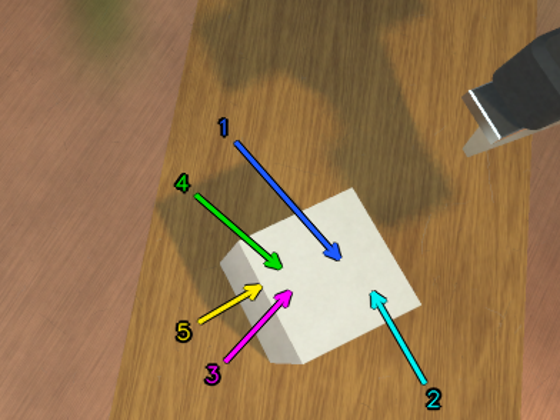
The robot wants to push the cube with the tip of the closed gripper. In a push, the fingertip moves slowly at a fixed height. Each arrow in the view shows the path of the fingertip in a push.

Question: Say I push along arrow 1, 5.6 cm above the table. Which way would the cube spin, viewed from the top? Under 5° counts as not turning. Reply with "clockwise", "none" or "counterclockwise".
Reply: clockwise
